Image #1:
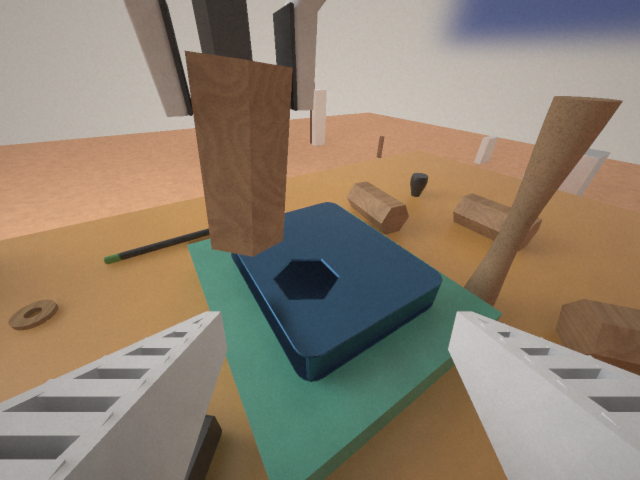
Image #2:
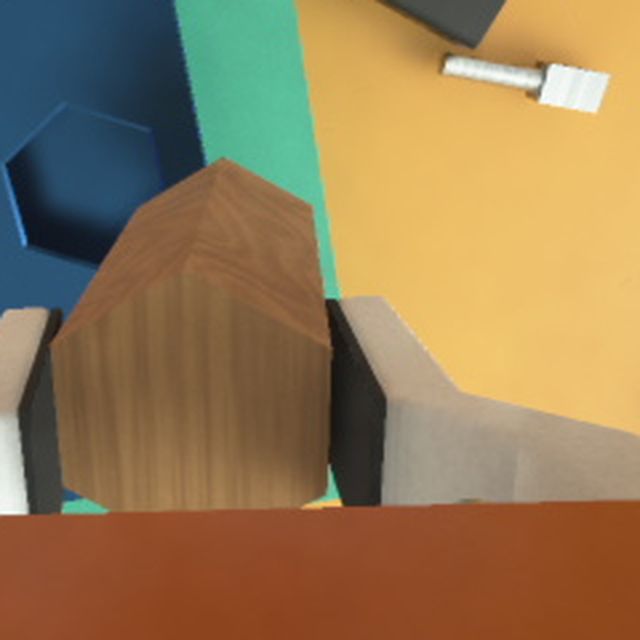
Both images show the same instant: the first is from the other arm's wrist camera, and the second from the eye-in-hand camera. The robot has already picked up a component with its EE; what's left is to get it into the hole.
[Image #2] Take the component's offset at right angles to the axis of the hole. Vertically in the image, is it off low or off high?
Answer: Low

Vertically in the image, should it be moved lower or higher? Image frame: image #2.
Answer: Higher

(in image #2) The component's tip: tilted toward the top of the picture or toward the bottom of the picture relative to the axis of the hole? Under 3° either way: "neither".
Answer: neither

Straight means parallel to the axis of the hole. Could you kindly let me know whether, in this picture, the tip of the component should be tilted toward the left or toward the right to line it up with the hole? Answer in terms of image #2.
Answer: The tip should be tilted toward the left.

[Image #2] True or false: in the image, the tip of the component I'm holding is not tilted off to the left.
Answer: True

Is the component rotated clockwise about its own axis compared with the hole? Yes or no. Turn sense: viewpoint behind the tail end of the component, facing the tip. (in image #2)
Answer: yes

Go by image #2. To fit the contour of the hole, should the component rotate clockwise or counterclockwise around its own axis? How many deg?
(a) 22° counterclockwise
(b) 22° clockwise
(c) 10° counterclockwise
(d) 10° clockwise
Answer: c
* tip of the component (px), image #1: (246,234)
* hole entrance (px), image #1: (306,277)
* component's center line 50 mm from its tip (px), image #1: (241,133)
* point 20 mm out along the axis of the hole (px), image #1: (305,252)
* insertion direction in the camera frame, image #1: [-0.02, 0.82, 0.57]
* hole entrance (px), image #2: (85,190)
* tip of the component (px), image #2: (224,255)
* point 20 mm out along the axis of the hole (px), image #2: (77,211)
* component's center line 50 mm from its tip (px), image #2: (204,346)
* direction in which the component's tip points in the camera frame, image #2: [0.15, -0.36, 0.92]
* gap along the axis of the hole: 36.2 mm
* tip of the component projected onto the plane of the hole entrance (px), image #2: (216,210)
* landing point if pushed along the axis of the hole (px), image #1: (254,283)

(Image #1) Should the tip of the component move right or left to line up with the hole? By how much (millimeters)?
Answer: right, 31.8 mm

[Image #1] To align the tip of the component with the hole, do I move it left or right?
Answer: right
